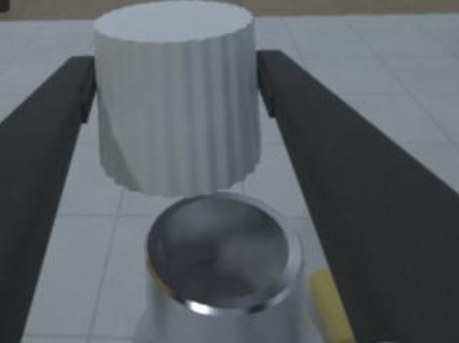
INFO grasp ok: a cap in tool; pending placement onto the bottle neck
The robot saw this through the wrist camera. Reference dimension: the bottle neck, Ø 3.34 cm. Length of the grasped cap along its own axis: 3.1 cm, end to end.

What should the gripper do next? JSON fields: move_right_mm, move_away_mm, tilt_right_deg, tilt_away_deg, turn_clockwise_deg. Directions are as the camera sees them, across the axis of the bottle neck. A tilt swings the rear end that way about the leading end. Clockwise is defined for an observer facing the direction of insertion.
{"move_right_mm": 8.7, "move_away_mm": -14.6, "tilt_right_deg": 1, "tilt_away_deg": -4, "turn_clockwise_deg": 0}

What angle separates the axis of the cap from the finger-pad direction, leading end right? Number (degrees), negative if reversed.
+1

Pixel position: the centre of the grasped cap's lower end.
[180, 149]

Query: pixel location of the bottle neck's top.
[222, 241]

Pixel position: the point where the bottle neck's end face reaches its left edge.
[147, 242]

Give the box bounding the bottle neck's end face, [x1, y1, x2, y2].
[147, 191, 300, 308]

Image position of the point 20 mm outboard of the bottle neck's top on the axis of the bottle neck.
[218, 147]

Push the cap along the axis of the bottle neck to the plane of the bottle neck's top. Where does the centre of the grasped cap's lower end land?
[182, 195]

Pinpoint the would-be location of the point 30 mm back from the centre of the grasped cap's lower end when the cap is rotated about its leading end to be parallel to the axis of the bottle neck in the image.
[174, 25]
